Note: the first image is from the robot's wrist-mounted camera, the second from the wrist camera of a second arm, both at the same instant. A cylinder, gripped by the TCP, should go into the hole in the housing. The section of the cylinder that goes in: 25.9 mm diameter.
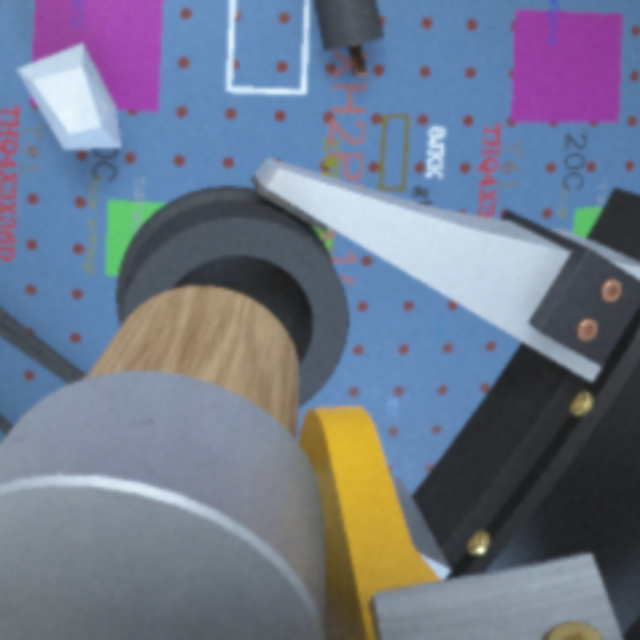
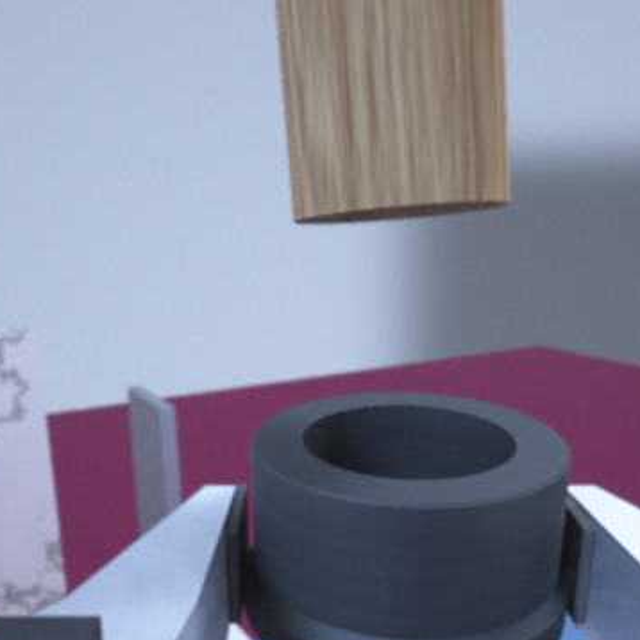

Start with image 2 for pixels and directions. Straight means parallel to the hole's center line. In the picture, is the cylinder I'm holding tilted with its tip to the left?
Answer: No
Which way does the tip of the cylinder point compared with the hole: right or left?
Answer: Right
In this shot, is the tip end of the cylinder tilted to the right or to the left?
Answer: It's tilted to the right.
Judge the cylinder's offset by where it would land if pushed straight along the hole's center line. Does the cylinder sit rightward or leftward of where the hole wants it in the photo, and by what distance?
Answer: Leftward, 1.9 mm
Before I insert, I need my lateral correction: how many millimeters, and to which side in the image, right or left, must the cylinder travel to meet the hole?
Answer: 1.9 mm, right
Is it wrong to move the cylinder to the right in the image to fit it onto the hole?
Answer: No
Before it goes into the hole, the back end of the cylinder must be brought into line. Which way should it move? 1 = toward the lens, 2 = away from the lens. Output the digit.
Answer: 1
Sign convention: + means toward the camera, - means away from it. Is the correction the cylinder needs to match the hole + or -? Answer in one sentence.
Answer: The correction is +.
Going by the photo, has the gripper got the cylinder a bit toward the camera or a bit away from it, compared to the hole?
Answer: A bit away from the camera, 7.2 mm.
